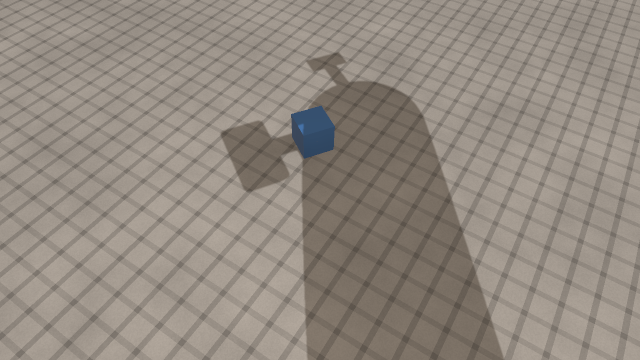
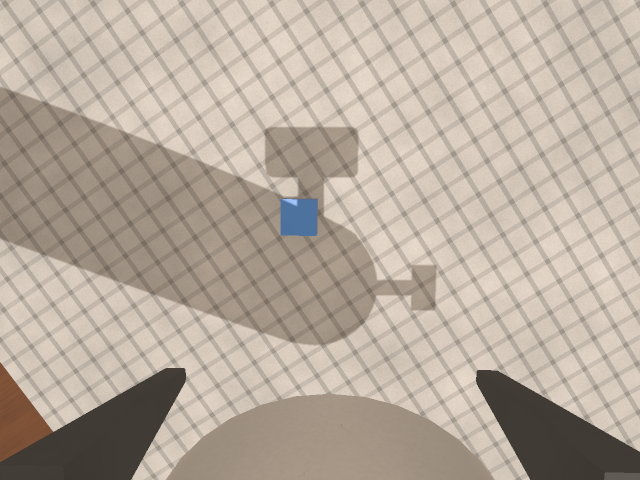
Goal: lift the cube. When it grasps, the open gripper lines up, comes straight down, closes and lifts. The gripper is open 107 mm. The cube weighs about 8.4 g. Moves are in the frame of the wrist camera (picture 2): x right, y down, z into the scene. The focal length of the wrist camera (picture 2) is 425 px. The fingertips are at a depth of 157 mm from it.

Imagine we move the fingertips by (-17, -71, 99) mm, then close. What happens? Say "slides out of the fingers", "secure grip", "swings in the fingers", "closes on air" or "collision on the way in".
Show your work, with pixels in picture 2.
Open fingertips: (208, 205) and (386, 205)
Their height above the table: 10 mm
Way in: clear.
The fingers overlap it by 11 mm from their tips.
Width at the pads: 20 mm
Once gripped, the pads press on it head-on.
Weight: about 8.4 g
Center of mass: (299, 216), 7 mm horizontally from the middle of where it's gripped
The pads can hold that.
Answer: secure grip
